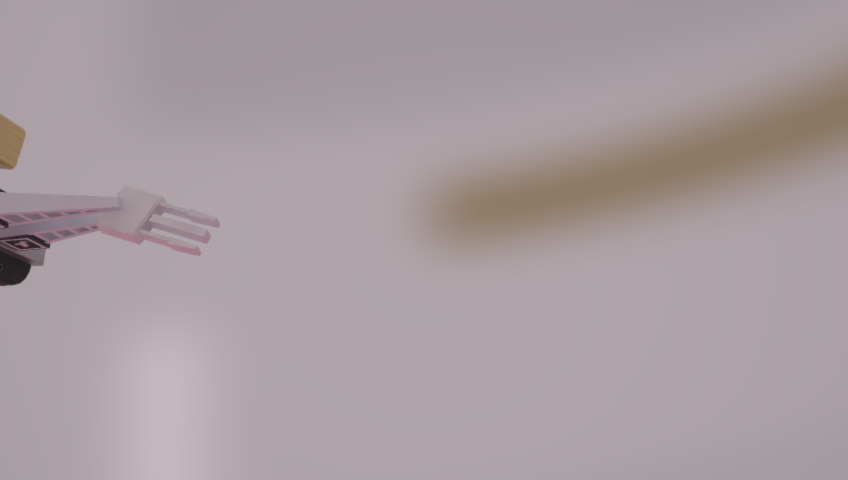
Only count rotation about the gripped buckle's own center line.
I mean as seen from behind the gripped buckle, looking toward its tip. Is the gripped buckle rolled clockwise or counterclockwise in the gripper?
counterclockwise
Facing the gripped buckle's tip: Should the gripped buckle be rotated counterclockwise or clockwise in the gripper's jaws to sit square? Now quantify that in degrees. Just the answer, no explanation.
counterclockwise, 18°
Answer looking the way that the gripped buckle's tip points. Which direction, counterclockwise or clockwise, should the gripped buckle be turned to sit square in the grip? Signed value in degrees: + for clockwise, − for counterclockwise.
18
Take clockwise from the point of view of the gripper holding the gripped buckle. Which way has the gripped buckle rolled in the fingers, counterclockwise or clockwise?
counterclockwise
